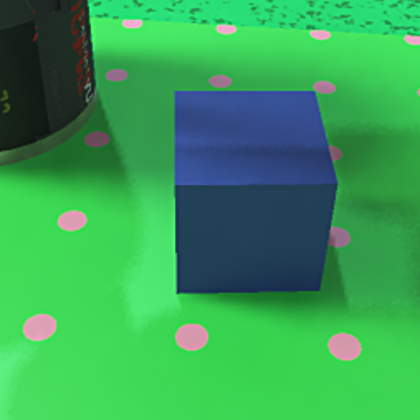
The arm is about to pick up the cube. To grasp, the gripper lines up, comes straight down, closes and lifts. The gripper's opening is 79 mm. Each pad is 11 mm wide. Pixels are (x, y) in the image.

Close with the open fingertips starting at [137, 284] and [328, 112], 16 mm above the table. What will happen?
It's held firmly, and lifts cleanly.
